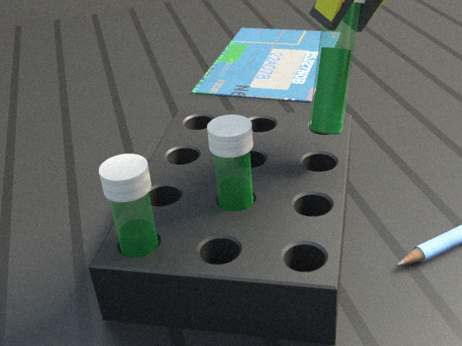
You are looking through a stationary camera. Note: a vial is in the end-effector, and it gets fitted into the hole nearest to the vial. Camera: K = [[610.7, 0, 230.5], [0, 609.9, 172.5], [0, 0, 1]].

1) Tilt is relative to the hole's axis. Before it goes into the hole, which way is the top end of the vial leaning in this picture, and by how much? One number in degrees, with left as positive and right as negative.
-7°
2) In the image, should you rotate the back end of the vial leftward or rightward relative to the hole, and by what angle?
Leftward, 7°
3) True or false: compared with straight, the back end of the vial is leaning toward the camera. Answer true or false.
false
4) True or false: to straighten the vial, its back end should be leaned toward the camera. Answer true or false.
true
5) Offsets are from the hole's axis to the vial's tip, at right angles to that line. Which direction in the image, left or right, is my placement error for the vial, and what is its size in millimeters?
Right, 3.4 mm
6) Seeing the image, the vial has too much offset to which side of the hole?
The right
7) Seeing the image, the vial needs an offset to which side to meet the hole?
The left
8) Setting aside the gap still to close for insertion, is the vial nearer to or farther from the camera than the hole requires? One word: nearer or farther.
nearer
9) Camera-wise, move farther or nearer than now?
Farther
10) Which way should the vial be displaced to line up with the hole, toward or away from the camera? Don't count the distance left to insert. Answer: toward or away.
away
